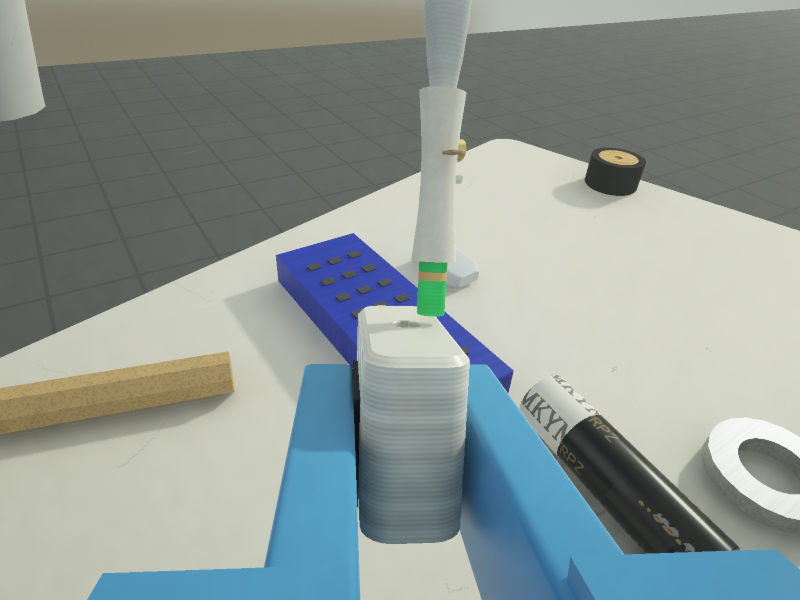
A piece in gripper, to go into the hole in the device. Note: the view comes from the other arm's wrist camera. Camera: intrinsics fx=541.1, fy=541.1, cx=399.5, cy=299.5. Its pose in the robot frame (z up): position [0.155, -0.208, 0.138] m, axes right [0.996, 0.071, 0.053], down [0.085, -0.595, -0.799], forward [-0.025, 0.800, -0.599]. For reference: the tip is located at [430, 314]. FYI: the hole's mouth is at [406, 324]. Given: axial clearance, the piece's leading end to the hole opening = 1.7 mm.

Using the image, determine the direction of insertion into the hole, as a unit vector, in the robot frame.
[0.05, -0.45, -0.89]

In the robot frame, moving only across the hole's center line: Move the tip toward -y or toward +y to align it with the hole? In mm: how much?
-y, 0.6 mm

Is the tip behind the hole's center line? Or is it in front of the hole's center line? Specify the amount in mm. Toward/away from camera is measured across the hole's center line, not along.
Behind, 0.6 mm

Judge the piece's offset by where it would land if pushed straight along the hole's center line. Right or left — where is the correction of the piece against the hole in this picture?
Left

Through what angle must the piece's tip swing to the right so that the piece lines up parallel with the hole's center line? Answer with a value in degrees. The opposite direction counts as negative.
1

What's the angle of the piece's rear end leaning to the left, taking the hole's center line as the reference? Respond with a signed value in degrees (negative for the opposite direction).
-1

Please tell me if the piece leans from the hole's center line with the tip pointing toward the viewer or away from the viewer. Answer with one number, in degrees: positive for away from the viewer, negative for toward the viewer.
-2

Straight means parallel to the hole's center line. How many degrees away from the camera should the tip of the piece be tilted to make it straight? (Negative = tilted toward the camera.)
2°

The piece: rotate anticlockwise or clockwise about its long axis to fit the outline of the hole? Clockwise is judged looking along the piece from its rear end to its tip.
Clockwise

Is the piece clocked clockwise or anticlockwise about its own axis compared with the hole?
Anticlockwise
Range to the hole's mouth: 8.6 cm
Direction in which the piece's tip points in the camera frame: [-0.05, 0.99, 0.14]
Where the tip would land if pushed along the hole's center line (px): [430, 324]
